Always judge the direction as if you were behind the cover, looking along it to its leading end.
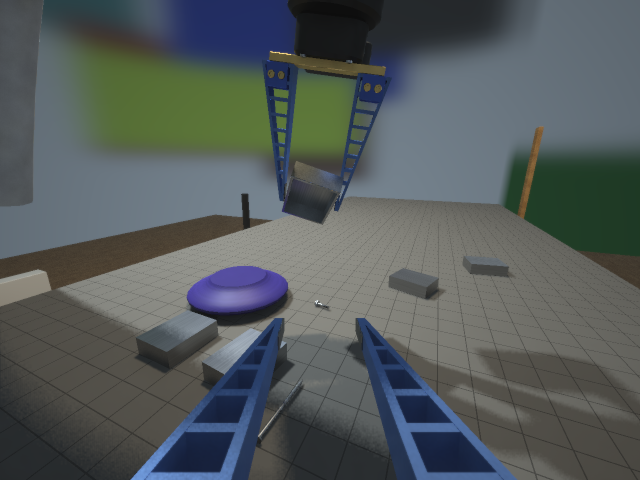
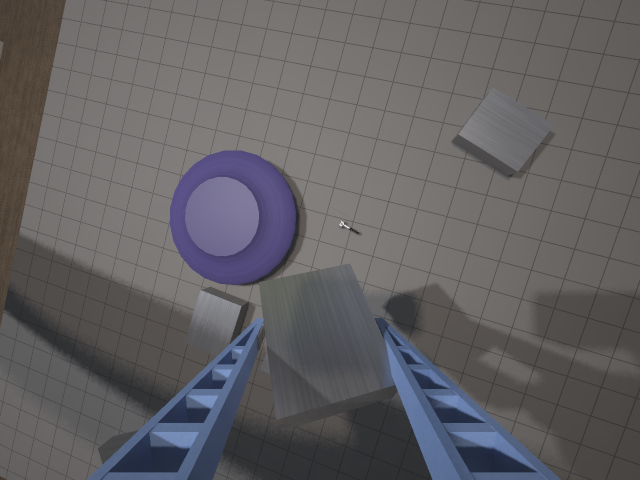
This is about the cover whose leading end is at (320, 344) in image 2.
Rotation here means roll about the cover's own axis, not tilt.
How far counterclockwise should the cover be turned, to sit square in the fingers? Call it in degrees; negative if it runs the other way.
-14
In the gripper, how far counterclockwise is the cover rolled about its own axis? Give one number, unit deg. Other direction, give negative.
14
